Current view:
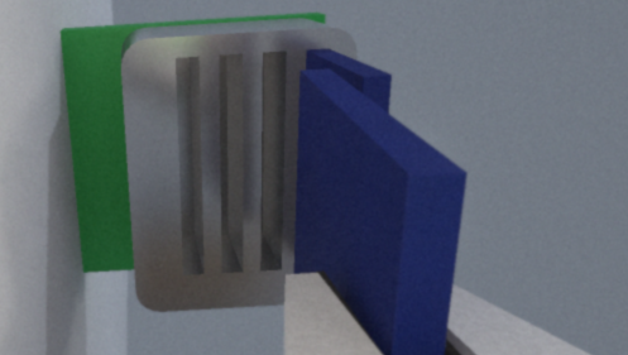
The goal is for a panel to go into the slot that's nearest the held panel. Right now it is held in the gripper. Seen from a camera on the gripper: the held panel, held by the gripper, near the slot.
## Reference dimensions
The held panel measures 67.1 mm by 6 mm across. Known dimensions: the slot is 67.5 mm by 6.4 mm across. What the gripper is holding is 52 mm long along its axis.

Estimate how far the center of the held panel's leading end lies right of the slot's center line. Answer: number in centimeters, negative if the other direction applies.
-0.02
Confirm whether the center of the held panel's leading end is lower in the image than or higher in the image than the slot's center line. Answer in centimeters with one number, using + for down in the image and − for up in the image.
-0.14
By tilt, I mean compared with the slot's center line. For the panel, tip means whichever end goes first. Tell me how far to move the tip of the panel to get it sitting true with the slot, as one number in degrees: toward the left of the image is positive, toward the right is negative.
7°
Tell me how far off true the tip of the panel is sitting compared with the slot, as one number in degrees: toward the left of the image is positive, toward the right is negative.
-7°
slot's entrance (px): [272, 167]
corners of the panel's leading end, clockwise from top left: [299, 69], [329, 68], [317, 334], [291, 333]
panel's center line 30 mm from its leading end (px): [352, 299]
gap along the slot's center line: 2.82 cm
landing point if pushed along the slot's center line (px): [272, 163]
